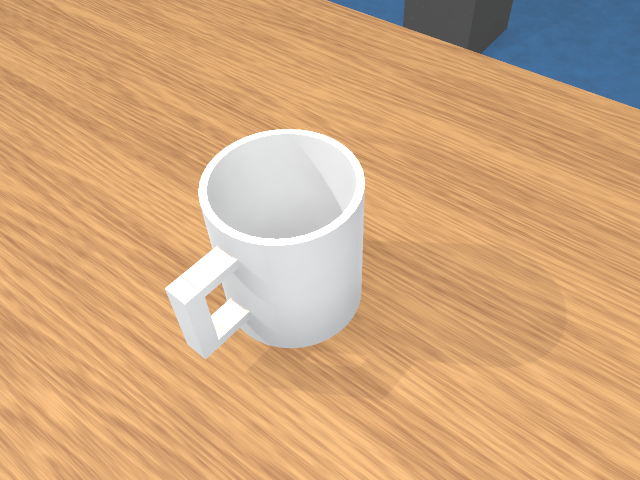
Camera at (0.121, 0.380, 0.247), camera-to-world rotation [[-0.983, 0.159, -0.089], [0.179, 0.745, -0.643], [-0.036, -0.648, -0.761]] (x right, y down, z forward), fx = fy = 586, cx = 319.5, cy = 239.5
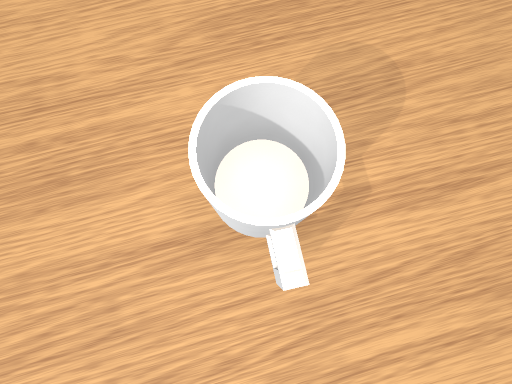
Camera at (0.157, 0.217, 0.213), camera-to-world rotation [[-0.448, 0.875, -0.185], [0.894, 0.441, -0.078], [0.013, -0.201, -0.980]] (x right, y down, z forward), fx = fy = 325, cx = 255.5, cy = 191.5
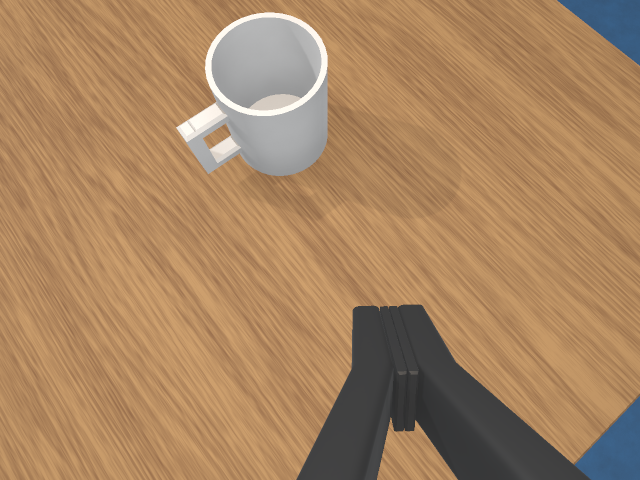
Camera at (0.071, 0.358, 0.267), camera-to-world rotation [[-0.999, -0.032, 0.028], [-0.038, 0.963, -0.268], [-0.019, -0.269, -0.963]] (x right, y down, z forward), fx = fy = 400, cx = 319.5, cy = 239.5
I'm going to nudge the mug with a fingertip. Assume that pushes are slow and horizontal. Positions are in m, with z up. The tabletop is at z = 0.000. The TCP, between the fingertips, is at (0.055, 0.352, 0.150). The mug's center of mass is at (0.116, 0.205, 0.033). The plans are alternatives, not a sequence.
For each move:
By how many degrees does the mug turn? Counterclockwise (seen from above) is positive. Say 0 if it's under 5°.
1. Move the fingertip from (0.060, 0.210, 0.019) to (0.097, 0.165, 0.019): 32
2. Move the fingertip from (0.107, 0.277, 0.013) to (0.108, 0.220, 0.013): 6
